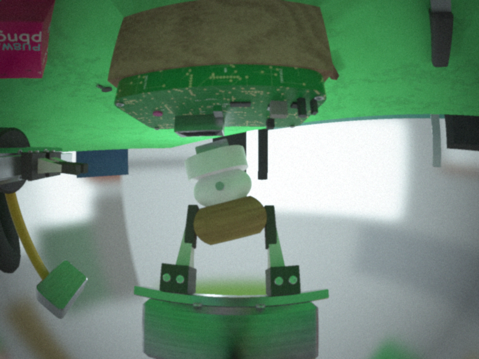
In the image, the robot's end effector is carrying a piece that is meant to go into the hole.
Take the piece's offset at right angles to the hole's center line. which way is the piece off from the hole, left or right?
right

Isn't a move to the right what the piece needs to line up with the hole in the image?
No

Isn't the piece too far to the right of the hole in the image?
Yes

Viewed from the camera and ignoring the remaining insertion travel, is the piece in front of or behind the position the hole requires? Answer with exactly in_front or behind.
behind

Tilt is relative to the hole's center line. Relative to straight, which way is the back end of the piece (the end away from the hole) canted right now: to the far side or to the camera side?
Camera side

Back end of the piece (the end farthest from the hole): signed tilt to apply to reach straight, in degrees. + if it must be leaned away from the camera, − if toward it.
7.2°

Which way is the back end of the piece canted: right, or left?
It's canted right.
